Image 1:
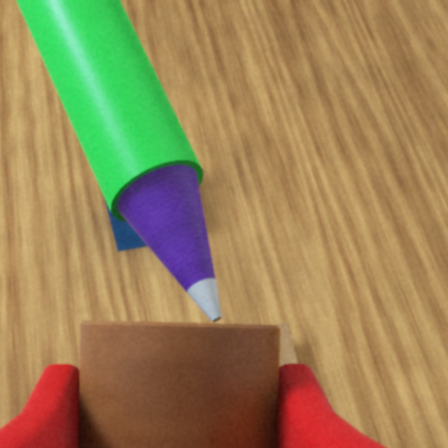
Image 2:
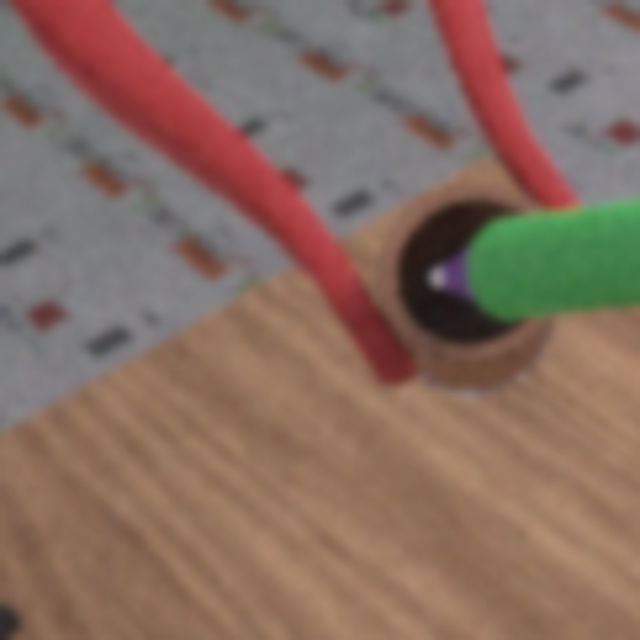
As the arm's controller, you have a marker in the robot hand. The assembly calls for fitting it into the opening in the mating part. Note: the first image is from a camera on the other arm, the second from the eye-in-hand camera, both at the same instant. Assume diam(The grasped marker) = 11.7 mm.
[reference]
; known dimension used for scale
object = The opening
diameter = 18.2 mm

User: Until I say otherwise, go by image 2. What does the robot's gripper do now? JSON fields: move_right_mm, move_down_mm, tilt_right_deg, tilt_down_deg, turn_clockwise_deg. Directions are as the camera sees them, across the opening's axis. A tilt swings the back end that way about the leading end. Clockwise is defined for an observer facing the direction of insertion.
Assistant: {"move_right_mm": 4.3, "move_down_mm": -1.0, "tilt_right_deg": -32, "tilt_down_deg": -1, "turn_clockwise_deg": 0}
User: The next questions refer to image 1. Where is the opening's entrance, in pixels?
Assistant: (180, 322)
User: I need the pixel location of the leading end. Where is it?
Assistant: (216, 319)
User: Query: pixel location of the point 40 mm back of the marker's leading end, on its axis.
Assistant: (85, 39)
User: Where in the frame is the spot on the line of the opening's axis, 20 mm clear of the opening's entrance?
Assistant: (184, 142)
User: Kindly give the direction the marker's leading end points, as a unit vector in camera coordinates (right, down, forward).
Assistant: [0.39, 0.89, -0.25]
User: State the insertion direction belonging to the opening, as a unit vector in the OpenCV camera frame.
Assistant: [-0.02, 1.00, 0.09]
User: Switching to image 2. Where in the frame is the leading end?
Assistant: (435, 278)
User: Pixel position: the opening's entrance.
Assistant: (472, 271)
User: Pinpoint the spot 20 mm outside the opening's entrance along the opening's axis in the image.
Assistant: (470, 249)
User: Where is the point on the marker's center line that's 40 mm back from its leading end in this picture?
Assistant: (623, 254)
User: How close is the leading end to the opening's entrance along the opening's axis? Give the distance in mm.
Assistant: 0 mm
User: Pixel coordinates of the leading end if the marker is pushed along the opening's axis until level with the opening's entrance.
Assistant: (435, 278)
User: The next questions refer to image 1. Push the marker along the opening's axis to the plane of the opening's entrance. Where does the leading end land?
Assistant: (216, 323)
